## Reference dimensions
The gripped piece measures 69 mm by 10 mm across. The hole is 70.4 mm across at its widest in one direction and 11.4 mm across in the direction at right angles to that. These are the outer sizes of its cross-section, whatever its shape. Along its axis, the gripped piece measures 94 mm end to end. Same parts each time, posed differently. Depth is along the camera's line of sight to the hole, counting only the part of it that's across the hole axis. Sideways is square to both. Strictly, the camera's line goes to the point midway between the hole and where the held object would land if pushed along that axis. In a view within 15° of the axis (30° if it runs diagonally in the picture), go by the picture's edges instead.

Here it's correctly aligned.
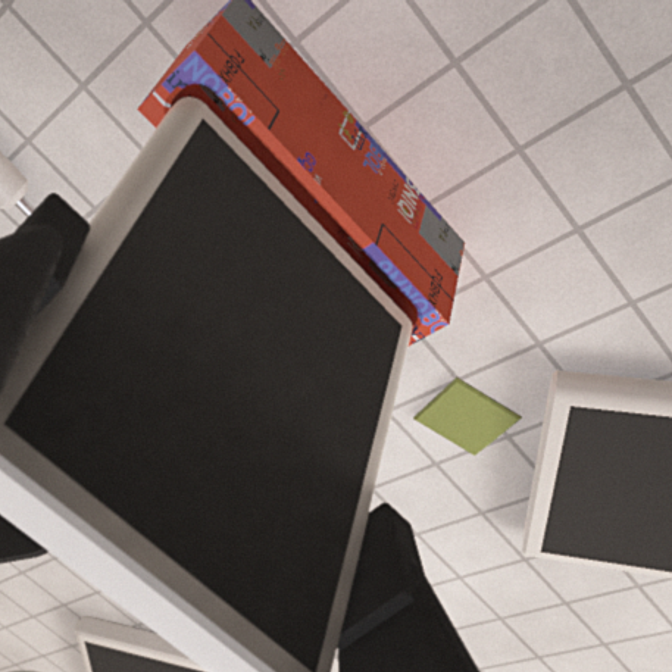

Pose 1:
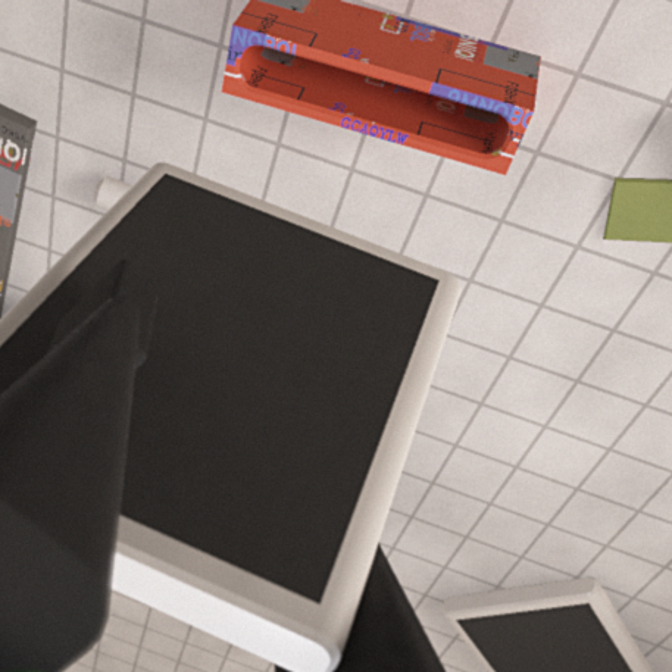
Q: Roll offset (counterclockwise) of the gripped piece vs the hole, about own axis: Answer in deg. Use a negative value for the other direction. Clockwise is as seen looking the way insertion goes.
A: -2

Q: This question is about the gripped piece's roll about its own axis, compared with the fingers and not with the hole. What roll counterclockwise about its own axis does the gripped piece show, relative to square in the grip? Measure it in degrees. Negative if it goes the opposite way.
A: +32

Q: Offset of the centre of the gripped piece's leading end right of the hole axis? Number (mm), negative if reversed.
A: -3.5

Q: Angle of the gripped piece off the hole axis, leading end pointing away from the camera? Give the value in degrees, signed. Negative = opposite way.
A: +3
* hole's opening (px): (370, 101)

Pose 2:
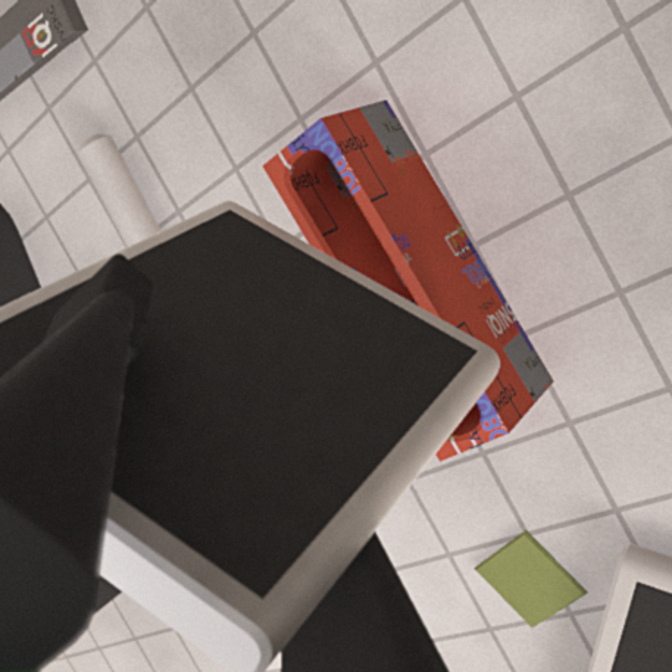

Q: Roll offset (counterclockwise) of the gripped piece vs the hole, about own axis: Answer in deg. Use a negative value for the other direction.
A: +31

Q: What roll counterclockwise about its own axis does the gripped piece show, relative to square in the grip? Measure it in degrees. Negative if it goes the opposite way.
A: +31

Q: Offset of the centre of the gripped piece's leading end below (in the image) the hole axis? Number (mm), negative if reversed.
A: -4.8

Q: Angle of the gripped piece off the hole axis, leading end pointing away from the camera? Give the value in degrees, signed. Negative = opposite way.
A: +1
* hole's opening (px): (382, 296)

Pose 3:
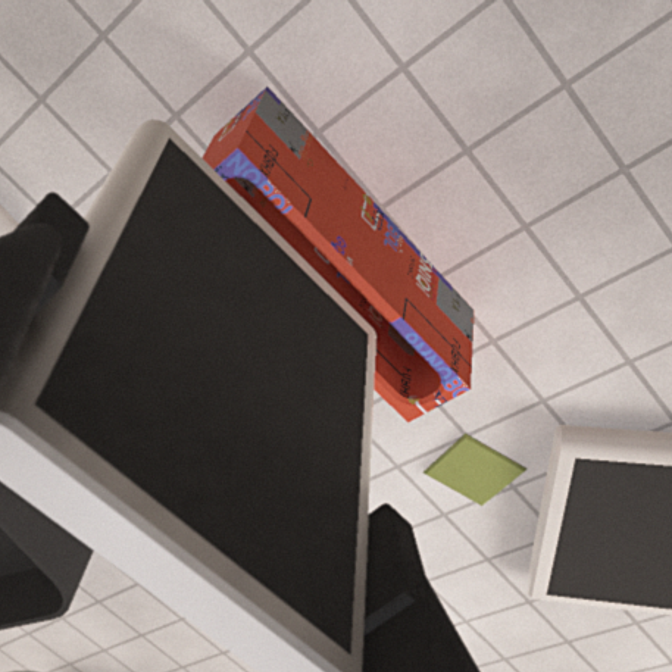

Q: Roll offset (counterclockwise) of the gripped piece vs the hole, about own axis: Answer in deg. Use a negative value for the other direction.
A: 0

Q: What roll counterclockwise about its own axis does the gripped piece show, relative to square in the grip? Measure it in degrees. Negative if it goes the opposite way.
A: 0

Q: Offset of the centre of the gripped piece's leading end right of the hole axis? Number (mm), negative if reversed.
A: -18.1

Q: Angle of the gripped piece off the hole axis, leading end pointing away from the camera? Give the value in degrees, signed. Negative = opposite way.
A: +4
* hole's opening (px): (330, 298)

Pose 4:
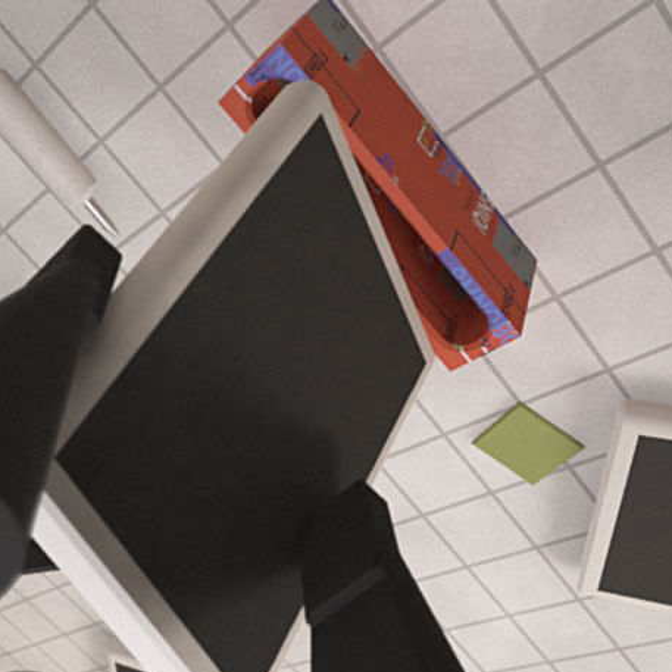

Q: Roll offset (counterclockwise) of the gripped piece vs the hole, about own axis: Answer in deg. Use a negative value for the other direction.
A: -21

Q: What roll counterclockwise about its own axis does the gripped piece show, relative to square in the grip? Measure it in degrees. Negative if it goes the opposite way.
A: -20

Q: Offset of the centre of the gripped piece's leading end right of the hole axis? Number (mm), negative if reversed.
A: 0.0

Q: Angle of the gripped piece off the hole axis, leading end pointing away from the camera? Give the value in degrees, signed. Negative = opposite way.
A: -11
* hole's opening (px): (372, 222)

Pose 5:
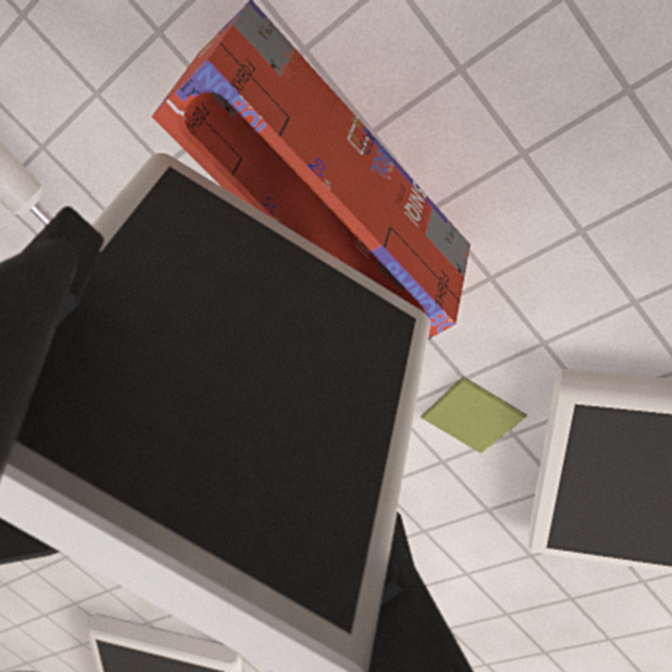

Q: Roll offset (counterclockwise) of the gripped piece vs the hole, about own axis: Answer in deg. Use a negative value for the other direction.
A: +17

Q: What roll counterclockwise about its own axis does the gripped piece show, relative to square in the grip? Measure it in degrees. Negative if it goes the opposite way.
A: +17

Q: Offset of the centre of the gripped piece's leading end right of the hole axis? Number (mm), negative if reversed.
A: -1.9

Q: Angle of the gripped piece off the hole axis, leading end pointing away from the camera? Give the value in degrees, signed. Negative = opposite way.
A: +7
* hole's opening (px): (308, 224)

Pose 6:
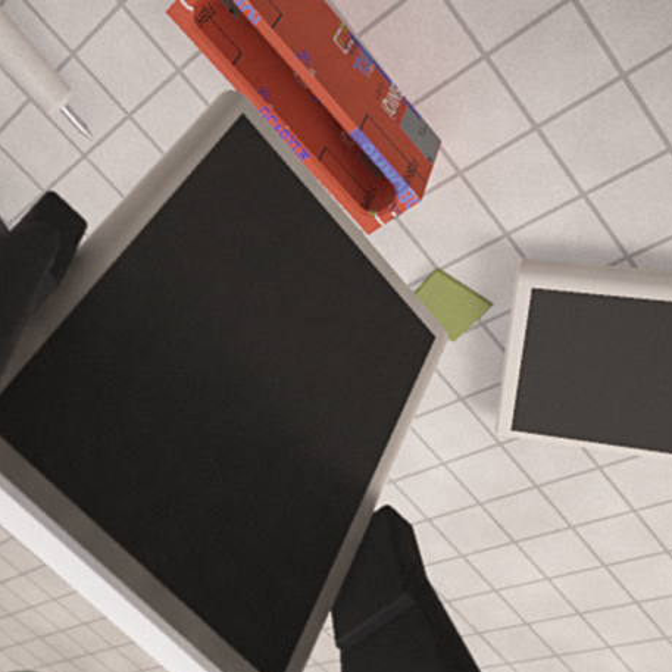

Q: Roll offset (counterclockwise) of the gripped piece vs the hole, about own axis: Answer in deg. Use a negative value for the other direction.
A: 0

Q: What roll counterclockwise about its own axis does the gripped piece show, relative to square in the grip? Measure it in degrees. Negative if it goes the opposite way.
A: 0

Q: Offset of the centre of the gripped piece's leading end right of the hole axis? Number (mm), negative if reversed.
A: +19.8

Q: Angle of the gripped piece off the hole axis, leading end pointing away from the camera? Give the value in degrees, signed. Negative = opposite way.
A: -4
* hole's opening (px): (296, 108)
